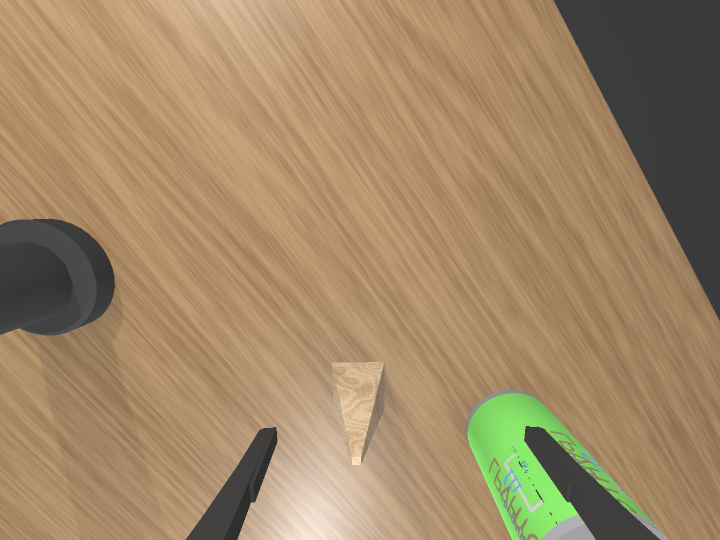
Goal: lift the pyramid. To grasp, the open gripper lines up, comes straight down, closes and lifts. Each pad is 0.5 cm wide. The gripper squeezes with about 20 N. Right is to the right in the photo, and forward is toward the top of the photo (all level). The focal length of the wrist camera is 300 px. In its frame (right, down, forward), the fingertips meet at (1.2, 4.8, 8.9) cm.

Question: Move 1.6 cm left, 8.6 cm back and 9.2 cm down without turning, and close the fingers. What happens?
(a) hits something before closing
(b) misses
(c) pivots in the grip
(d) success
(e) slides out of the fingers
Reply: d
